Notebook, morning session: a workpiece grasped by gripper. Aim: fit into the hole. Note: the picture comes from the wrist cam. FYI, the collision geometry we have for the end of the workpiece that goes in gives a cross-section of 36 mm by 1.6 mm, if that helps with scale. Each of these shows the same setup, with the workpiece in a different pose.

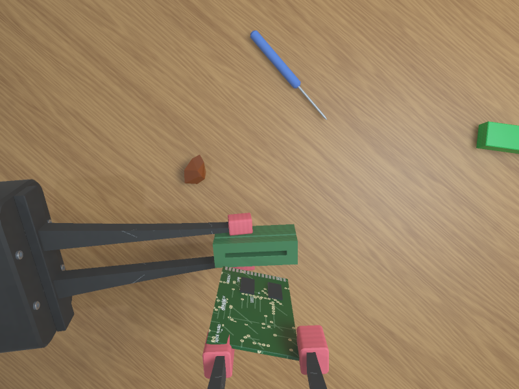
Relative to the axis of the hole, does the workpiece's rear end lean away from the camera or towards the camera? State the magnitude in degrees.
Towards, 7°
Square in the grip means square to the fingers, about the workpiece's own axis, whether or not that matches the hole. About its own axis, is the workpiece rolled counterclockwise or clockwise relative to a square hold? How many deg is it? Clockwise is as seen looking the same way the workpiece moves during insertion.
Clockwise, 15°
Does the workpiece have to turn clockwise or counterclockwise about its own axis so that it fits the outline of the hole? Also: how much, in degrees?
Counterclockwise, 15°
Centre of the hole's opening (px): [255, 254]
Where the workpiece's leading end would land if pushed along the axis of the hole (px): [255, 251]

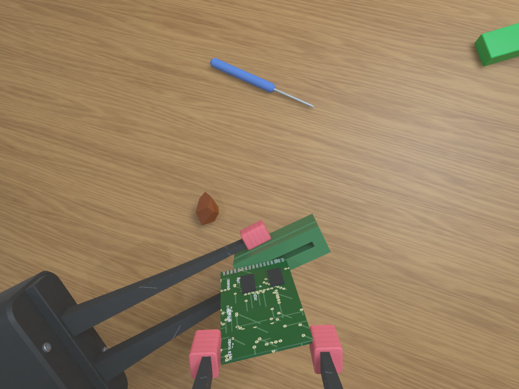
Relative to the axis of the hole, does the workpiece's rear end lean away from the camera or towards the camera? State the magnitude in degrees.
Away, 6°
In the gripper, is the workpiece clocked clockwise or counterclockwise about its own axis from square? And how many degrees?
Counterclockwise, 9°
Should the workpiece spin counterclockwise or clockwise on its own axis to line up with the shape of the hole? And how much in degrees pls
Counterclockwise, 14°
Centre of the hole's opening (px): [281, 258]
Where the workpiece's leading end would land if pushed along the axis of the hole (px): [253, 264]

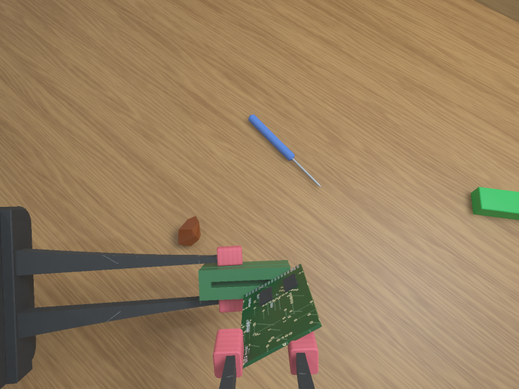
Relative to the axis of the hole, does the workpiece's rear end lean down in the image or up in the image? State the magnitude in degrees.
Down, 10°
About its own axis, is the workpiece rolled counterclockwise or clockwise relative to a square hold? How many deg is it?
Counterclockwise, 28°
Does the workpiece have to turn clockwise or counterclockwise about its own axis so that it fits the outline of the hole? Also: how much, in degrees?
Clockwise, 28°
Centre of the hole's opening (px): [244, 283]
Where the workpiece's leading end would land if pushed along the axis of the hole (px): [272, 279]

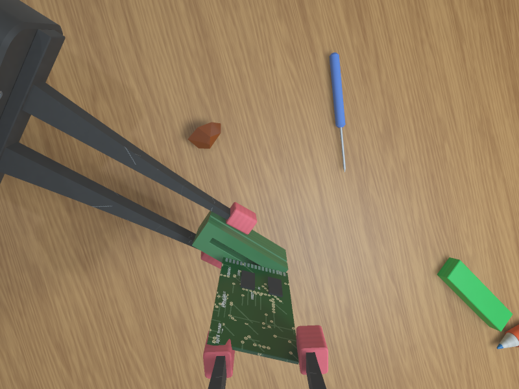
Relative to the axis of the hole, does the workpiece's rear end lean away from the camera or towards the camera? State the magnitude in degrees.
0°
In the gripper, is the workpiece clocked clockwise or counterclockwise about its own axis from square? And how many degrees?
Clockwise, 18°
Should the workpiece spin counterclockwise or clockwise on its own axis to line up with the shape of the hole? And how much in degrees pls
Clockwise, 18°
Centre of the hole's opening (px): [240, 257]
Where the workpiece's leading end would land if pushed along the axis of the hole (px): [255, 265]
